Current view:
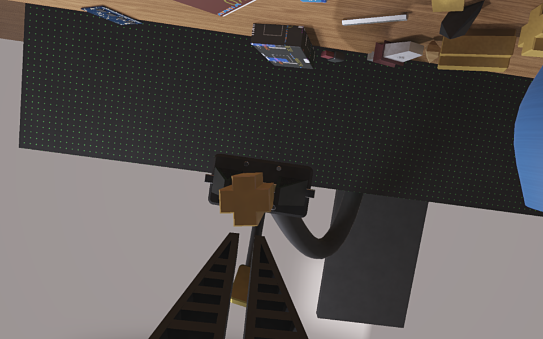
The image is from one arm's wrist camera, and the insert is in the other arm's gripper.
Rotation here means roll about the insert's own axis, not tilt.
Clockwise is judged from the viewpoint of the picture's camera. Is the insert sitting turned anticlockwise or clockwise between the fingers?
Anticlockwise
